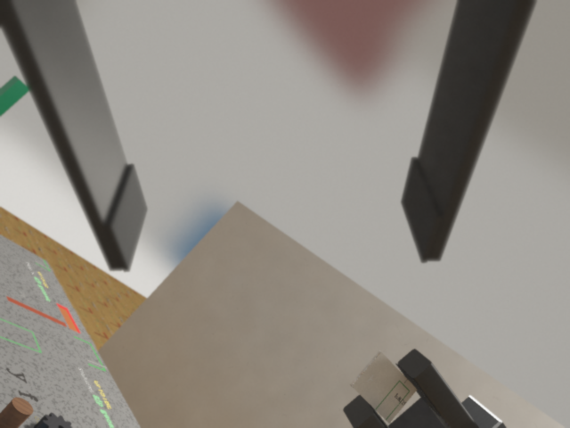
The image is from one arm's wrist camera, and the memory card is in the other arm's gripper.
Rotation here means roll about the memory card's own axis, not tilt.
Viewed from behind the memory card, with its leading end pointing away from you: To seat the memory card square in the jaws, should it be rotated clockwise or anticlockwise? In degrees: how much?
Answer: anticlockwise, 6°
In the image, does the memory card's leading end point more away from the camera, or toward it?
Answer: toward
